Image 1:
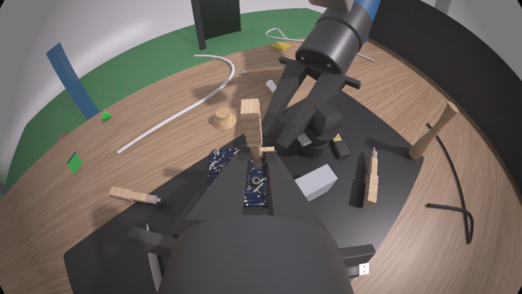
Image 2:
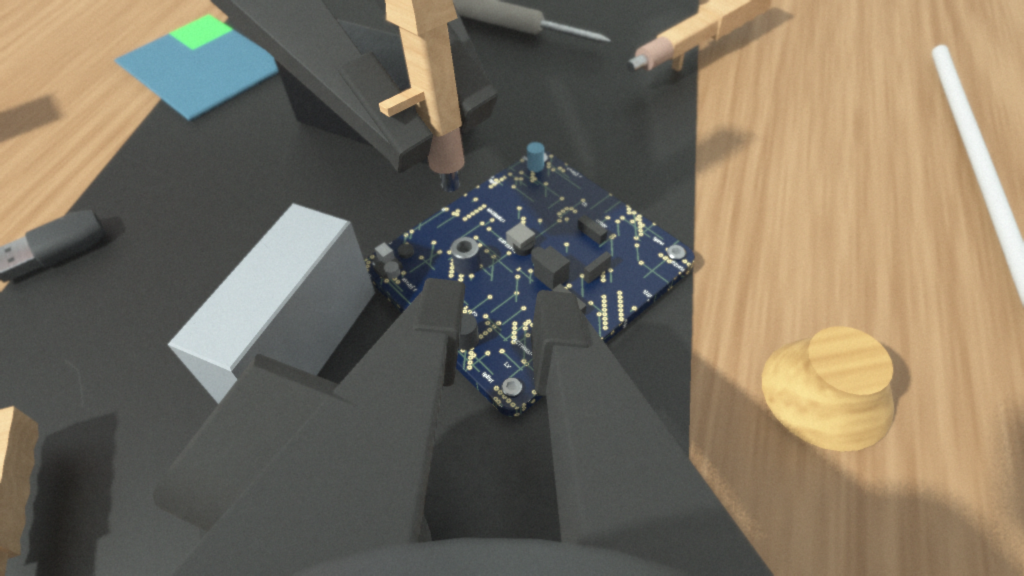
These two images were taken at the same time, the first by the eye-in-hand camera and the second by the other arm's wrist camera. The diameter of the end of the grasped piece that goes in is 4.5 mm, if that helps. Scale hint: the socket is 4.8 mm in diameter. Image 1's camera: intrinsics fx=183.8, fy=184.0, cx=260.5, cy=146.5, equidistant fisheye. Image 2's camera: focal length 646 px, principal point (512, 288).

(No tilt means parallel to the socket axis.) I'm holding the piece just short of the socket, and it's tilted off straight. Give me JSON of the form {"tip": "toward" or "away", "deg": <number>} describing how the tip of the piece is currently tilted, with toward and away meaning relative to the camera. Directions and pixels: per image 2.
{"tip": "toward", "deg": 6}

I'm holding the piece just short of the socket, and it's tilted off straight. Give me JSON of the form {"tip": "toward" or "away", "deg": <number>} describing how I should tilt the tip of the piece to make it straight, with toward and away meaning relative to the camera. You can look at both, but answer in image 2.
{"tip": "away", "deg": 6}

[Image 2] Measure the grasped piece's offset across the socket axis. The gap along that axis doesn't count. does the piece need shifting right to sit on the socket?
yes

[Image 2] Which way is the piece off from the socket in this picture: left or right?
left

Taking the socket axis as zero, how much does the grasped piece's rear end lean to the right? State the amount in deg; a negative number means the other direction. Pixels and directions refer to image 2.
-1

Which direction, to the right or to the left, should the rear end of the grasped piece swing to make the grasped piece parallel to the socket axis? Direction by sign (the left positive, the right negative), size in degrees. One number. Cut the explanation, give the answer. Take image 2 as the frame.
-1

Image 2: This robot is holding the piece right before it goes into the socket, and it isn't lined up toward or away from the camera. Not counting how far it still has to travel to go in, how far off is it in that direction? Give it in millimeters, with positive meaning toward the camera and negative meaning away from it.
+3 mm

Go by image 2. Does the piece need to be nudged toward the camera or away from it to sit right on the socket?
Away from it
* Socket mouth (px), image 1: (256, 180)
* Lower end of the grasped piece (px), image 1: (258, 165)
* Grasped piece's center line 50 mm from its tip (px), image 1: (253, 134)
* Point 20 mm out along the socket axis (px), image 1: (255, 171)
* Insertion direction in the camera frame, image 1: [0.00, 0.58, 0.81]
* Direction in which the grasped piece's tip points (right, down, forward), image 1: [0.05, 0.50, 0.87]
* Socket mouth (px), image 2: (464, 246)
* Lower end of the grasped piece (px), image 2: (450, 186)
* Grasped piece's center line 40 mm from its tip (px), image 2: (425, 37)
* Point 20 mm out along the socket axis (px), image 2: (457, 198)
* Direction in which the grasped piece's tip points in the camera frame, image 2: [0.07, 0.69, 0.72]
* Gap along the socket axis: 27 mm
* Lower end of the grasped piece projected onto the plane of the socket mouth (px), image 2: (461, 254)
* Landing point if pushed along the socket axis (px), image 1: (258, 178)

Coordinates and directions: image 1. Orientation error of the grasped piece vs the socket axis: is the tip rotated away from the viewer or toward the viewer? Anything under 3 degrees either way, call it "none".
Away

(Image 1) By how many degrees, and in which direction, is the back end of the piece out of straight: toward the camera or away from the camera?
6°, toward the camera
